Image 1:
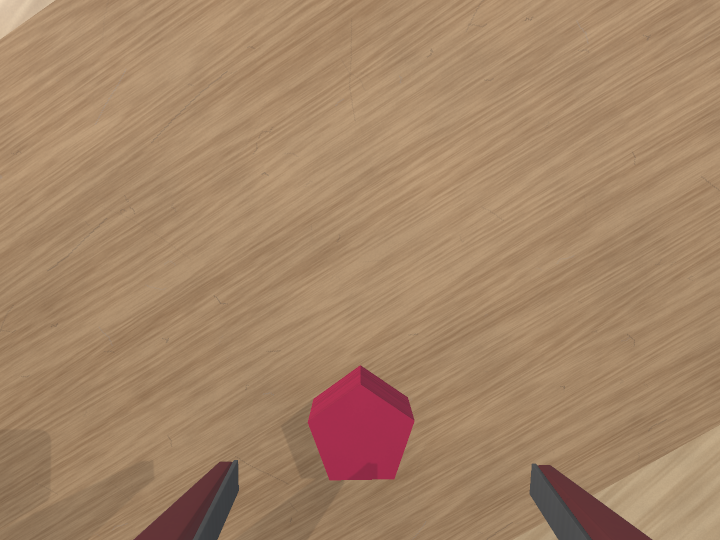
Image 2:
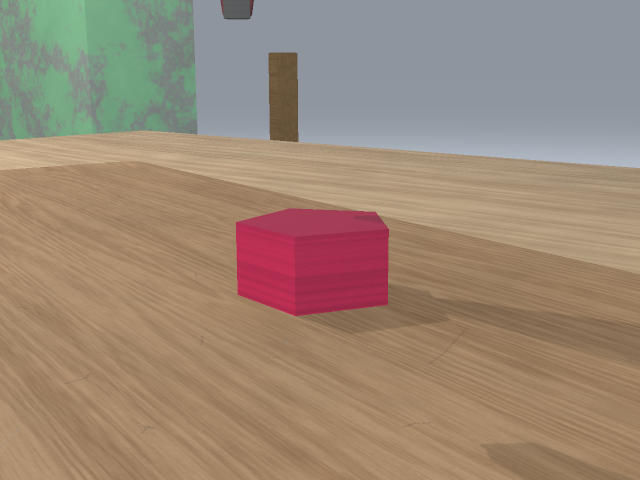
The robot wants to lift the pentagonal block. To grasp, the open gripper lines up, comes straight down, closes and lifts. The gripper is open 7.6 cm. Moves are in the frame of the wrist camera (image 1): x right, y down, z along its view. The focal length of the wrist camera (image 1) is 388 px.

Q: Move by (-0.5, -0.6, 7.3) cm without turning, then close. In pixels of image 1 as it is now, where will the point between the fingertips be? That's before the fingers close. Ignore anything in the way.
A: (362, 376)

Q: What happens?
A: It slips out as the fingers close.
